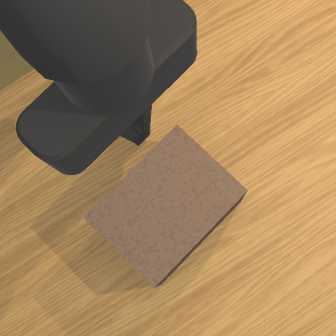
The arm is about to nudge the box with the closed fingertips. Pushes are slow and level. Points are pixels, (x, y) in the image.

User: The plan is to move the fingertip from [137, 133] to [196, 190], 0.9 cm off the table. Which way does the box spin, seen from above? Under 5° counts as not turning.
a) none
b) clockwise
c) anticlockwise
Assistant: b
